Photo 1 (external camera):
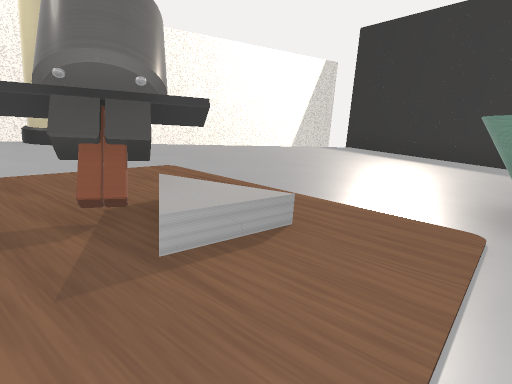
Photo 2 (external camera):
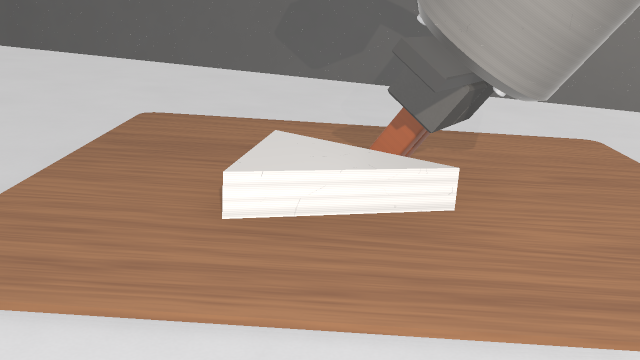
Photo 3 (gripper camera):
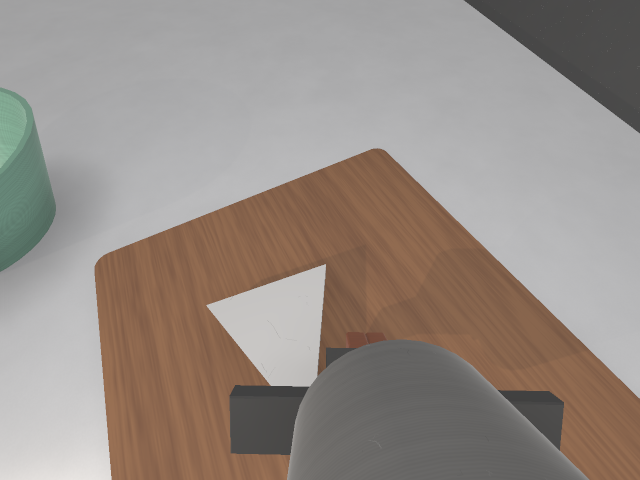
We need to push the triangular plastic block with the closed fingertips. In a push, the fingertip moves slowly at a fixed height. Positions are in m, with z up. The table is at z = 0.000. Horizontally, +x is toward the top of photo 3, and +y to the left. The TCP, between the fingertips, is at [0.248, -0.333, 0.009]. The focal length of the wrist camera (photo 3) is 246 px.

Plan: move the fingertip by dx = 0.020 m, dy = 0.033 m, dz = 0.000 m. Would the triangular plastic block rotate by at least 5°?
Yes

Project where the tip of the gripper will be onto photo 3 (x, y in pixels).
[304, 304]

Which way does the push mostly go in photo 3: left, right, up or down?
left

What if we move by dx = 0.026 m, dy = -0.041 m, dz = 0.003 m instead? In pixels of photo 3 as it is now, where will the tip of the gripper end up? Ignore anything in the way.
[433, 292]

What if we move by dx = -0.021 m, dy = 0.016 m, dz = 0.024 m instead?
[339, 387]
